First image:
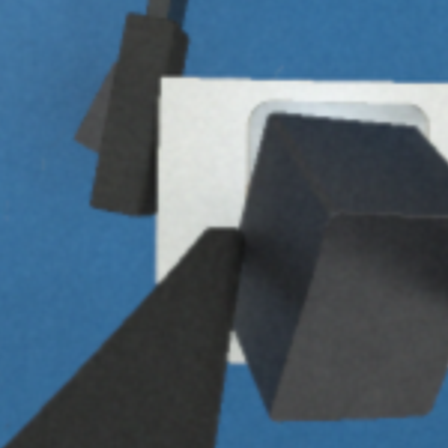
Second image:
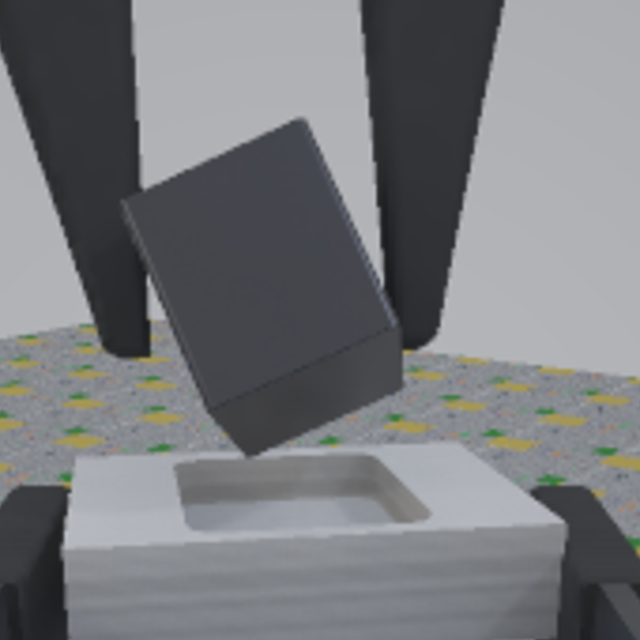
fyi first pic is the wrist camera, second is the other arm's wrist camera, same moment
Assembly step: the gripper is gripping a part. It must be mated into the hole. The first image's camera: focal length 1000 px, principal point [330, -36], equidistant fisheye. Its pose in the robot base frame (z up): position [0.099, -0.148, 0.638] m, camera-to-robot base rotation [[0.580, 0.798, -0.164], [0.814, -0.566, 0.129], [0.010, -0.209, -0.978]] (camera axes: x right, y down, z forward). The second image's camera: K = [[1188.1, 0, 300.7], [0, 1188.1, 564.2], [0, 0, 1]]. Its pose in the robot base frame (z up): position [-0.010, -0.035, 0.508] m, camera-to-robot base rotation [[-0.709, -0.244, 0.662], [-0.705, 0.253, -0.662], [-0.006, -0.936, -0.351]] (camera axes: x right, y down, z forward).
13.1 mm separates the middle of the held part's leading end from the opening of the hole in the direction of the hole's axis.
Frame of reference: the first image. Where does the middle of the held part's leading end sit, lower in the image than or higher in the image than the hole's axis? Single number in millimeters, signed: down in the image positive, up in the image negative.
-1.8
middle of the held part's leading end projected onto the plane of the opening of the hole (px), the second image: [316, 490]
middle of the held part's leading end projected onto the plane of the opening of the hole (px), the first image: [319, 210]
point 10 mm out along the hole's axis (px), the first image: [337, 226]

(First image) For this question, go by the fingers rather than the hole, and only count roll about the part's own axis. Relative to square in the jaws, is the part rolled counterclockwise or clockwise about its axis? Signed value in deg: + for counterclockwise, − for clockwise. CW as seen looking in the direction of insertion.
-14
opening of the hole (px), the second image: [292, 488]
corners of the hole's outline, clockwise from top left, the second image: [172, 461], [373, 452], [440, 521], [187, 534]
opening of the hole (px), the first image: [336, 220]

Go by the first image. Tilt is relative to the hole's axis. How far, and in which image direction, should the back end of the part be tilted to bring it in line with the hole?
19° to the left

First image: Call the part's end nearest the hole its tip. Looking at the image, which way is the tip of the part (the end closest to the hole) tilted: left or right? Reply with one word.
left

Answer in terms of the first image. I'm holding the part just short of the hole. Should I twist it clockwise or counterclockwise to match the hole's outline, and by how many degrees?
Counterclockwise, 9 degrees.
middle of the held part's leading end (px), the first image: [318, 216]
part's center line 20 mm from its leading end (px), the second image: [260, 273]

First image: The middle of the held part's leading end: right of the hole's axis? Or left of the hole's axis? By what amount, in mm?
3.2 mm left

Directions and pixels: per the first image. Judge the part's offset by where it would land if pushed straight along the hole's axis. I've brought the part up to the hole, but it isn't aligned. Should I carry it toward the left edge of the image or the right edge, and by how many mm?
The right edge, 3.2 mm
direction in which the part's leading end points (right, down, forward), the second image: [0.40, 0.91, -0.11]
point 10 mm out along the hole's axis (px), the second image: [291, 419]
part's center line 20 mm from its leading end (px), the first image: [360, 285]
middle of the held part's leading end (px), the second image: [315, 399]

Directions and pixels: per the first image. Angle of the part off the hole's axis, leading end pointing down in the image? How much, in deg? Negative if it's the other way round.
-26

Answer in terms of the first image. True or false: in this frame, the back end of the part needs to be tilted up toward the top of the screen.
True
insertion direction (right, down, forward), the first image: [-0.01, 0.16, 0.99]
